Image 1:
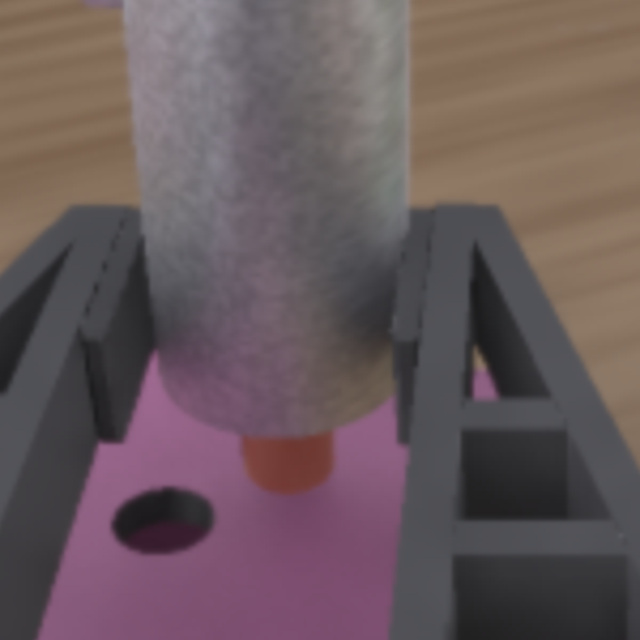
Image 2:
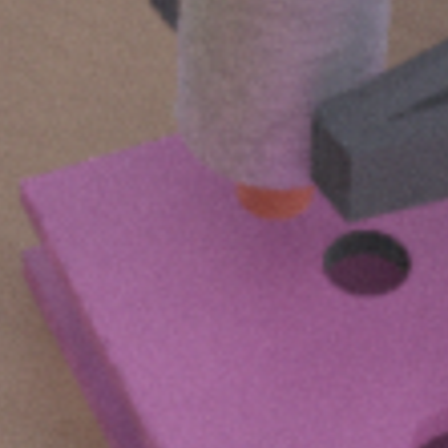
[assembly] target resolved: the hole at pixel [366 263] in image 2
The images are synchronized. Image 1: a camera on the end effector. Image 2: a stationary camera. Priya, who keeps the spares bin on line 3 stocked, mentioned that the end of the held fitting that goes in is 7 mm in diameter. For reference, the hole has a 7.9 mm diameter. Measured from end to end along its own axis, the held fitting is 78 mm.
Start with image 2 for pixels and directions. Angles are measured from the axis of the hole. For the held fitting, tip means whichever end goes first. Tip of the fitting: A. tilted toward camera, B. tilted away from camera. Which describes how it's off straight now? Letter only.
A
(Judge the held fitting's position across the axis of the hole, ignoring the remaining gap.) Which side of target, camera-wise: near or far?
Far.
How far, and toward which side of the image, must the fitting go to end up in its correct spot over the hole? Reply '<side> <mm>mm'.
right 8.5mm
